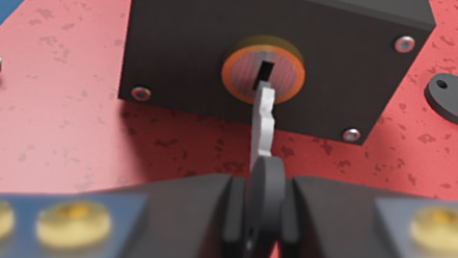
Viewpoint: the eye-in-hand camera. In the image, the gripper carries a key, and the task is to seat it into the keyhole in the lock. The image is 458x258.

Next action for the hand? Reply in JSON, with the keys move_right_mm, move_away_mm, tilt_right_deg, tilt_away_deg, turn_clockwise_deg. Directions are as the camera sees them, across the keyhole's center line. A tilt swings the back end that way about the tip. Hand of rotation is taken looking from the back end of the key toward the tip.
{"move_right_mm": -0.2, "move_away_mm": 0.0, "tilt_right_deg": 0, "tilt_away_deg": 0, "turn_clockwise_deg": 0}
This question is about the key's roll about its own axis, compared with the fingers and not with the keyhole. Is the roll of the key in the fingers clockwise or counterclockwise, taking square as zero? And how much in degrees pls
Clockwise, 14°
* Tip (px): (263, 86)
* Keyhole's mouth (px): (263, 76)
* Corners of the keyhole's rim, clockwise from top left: (262, 60), (275, 62), (263, 92), (251, 89)
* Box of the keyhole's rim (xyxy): [251, 60, 275, 92]
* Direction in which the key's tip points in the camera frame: [-0.02, -0.71, 0.71]
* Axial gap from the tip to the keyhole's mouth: 3.0 mm
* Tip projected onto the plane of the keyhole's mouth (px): (264, 76)
